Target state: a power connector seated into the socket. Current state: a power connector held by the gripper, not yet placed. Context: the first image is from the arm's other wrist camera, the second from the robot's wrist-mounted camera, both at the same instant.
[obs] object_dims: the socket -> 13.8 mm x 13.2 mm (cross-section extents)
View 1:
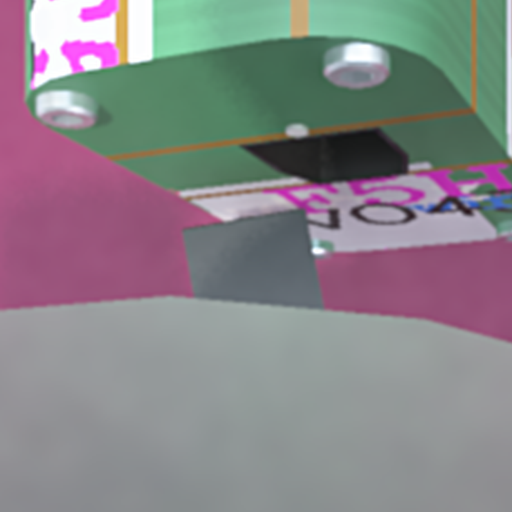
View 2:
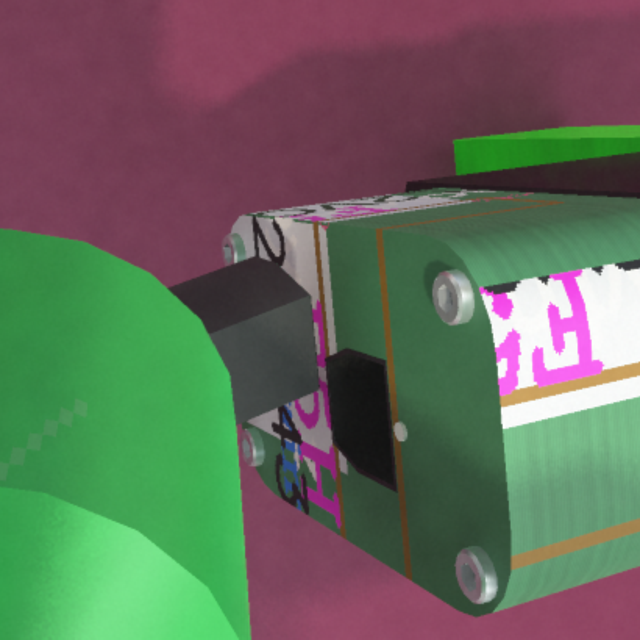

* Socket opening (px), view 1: (336, 159)
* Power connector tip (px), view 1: (248, 237)
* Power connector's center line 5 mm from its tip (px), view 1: (256, 282)
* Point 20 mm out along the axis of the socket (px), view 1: (336, 358)
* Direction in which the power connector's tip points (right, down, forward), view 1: [-0.18, -0.98, 0.07]
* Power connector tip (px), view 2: (287, 314)
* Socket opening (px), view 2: (358, 412)
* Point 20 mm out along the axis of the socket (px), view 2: (192, 449)
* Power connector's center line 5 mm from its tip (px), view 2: (248, 329)
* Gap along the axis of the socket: 6 mm
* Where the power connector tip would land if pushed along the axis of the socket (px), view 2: (333, 306)
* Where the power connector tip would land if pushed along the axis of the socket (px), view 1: (248, 182)
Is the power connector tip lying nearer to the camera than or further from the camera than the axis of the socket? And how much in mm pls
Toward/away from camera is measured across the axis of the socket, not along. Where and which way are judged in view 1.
Further, 8 mm
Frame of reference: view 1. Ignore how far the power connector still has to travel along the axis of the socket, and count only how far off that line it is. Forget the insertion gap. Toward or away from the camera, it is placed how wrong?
Too far away from the camera
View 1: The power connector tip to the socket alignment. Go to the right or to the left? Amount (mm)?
Right, 9 mm
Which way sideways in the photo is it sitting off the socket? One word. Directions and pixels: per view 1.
left
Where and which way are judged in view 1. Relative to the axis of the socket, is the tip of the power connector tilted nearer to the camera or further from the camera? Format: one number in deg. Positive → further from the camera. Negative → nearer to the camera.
4
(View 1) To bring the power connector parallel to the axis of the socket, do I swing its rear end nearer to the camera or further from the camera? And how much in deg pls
Further, 4 degrees
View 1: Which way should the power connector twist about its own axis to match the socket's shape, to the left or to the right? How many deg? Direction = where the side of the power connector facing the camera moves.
Left, 22 degrees
